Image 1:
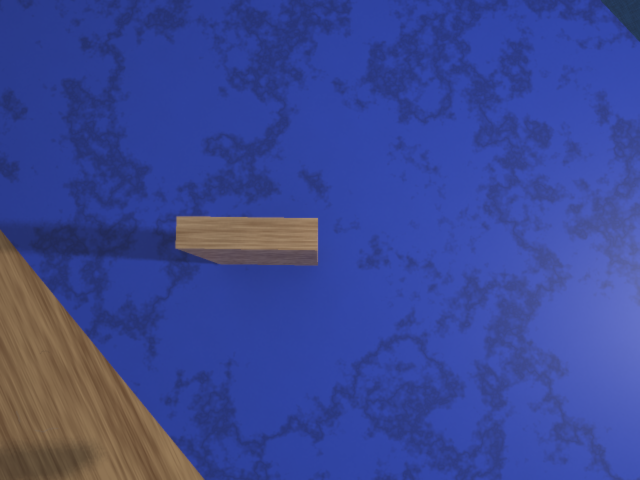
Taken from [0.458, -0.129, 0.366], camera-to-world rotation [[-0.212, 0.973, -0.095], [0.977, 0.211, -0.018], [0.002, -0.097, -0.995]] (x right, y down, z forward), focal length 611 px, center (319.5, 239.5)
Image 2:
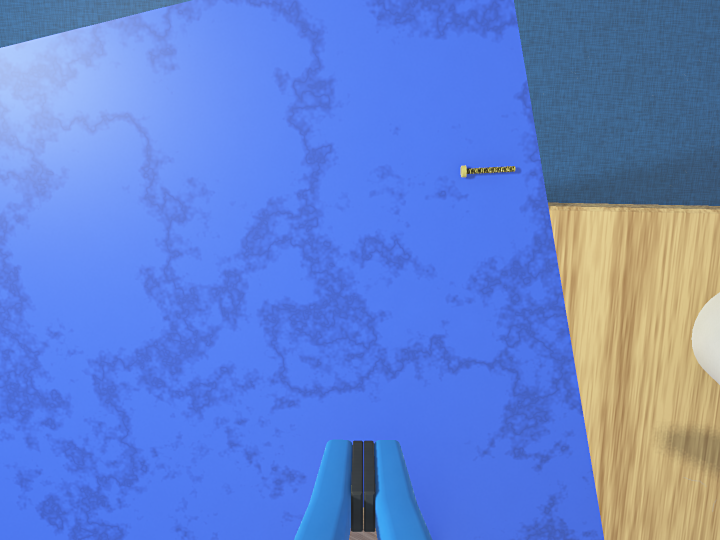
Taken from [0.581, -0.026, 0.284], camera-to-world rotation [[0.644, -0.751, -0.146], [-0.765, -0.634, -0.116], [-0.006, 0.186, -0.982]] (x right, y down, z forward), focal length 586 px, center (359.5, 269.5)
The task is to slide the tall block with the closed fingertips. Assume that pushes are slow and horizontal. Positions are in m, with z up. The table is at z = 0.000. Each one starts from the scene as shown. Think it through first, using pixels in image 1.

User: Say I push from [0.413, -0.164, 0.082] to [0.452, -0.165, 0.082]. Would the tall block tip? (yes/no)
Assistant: Center of mass: [260, 245]
Path: [266, 189] to [245, 270]
The push is 0.082 m up, and the edge of the base is 0.008 m past the center of mass.
Tipping takes table friction over about 0.1, and most tables have more.
Answer: yes

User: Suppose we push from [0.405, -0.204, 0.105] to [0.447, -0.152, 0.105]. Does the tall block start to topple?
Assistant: Center of mass: [260, 245]
Path: [175, 143] to [271, 262]
The push is 0.105 m up, and the edge of the base is 0.008 m past the center of mass.
Tipping takes table friction over about 0.1, and most tables have more.
Answer: Yes
